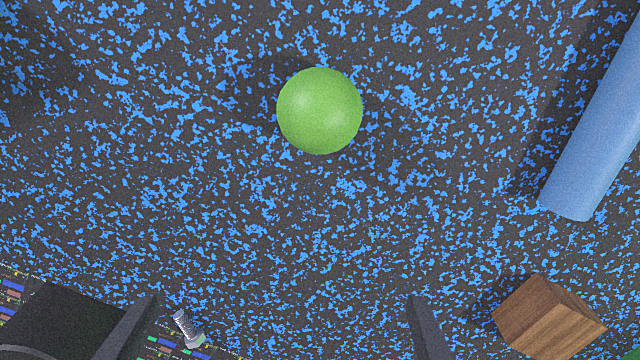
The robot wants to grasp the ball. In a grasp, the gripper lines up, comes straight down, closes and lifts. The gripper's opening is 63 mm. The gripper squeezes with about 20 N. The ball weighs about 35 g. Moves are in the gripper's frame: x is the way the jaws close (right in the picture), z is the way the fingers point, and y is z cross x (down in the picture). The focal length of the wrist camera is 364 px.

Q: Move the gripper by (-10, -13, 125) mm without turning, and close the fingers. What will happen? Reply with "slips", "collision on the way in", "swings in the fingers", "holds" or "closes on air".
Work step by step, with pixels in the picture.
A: Open fingertips: (227, 114) and (343, 113)
Their height above the table: 30 mm
Way in: a finger hits the ball at (344, 119).
Answer: collision on the way in
